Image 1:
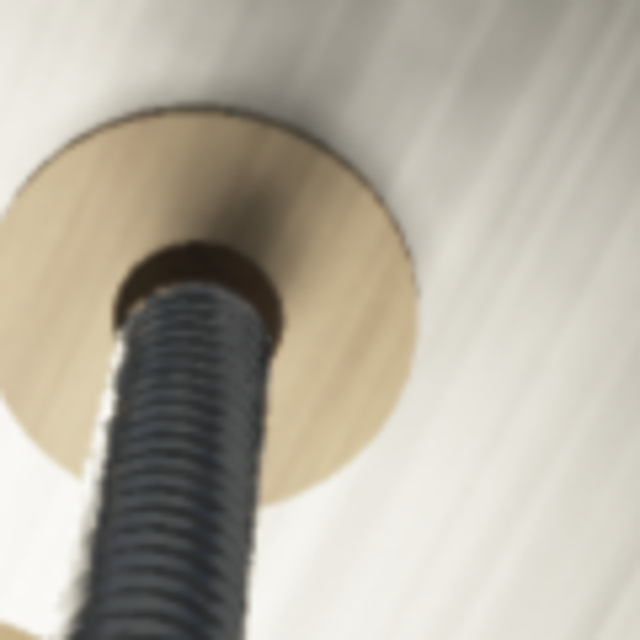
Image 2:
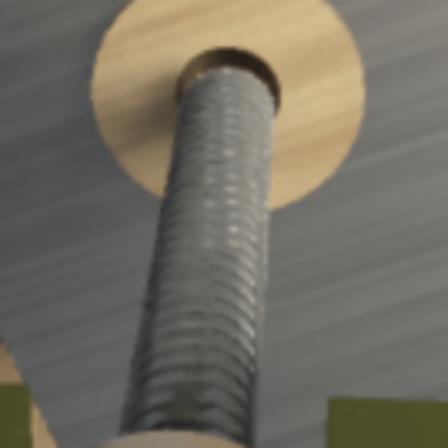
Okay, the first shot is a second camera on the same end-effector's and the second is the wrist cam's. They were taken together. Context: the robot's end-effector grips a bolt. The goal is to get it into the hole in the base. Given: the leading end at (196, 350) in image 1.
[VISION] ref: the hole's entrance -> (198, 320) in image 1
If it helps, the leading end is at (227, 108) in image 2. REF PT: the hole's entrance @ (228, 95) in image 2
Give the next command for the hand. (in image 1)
It's lined up and straight, so push it straight in.
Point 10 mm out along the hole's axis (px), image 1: (183, 410)
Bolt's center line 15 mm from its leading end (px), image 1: (171, 499)
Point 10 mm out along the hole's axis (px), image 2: (220, 155)
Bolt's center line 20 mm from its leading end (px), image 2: (210, 246)
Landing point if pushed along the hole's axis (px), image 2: (229, 92)
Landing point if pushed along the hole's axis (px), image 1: (200, 325)

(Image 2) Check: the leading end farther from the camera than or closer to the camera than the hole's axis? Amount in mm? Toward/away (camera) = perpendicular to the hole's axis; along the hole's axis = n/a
0.3 mm closer
